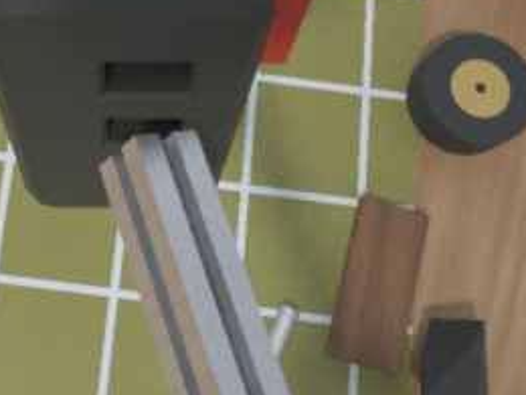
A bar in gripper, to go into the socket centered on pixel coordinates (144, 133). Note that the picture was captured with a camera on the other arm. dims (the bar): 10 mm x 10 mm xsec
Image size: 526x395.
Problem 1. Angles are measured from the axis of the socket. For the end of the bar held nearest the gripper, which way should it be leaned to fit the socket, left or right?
left
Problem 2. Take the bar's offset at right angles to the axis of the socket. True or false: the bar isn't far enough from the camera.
True
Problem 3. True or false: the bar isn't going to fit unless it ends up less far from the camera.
False
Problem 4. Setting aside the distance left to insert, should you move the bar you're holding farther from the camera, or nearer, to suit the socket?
Farther
